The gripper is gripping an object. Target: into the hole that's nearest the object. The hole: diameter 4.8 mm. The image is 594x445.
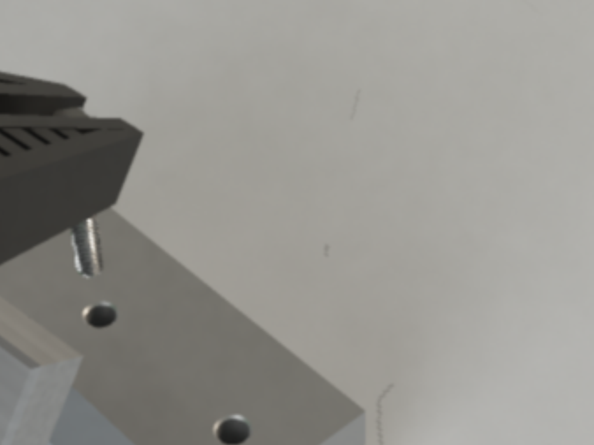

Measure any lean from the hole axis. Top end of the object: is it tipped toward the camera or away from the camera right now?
toward
